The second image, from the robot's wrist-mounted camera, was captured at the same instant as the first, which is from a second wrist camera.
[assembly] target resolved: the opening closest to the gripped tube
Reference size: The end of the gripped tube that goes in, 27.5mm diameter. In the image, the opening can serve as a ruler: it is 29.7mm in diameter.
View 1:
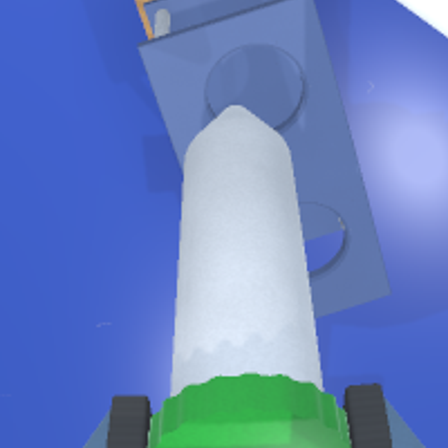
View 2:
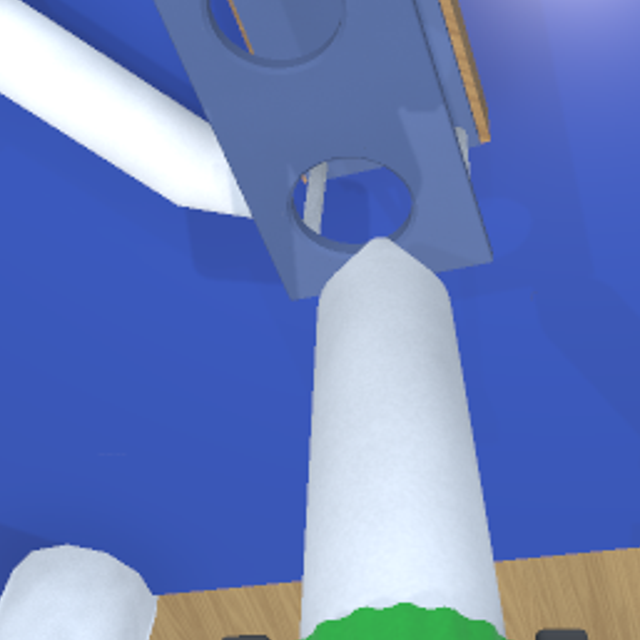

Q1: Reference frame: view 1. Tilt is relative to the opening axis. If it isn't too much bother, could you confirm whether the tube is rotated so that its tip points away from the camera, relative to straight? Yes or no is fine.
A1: No
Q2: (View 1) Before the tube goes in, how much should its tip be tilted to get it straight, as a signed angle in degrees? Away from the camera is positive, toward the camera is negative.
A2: +8°
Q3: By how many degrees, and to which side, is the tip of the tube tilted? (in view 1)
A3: 5° to the right
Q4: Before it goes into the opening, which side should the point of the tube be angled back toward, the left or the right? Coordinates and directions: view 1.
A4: It should be angled back toward the left.
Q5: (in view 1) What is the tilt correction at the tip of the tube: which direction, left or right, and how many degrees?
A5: Left, 5°
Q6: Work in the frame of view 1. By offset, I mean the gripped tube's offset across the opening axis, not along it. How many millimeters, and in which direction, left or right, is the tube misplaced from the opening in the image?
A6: 7 mm, left
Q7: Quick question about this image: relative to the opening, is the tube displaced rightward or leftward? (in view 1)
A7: It's displaced leftward.
